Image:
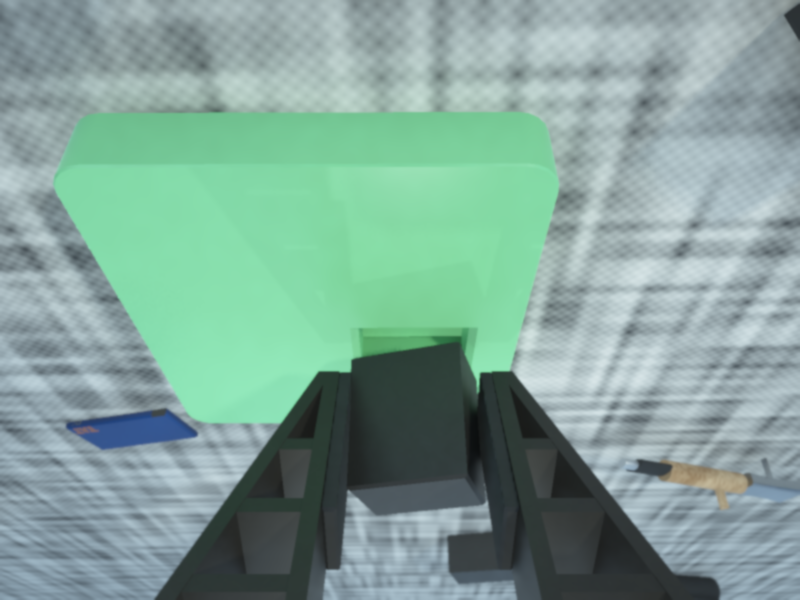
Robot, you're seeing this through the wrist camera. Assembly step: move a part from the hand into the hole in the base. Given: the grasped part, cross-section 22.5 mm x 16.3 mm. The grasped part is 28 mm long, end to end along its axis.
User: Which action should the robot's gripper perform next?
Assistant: Twist the part 17 degrees clockwise, as seen from its rear end. Shift the part 3.1 mm away from the camera. Then push it straight in.

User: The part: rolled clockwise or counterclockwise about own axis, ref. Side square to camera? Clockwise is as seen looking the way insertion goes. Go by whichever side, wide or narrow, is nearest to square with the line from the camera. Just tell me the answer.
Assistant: counterclockwise

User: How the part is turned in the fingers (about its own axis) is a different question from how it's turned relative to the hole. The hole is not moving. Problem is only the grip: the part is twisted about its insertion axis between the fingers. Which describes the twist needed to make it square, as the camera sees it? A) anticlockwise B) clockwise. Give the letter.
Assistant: B

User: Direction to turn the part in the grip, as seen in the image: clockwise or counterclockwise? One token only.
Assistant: clockwise
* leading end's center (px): (415, 367)
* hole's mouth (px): (413, 352)
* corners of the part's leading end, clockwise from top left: (355, 357), (456, 341), (473, 376), (379, 390)
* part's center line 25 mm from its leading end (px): (417, 484)
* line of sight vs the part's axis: 61 degrees
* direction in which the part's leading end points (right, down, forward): [0.00, -0.82, 0.58]
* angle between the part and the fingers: 26 degrees
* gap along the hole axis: 5.5 mm
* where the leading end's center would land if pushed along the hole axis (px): (415, 345)
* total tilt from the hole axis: 0 degrees
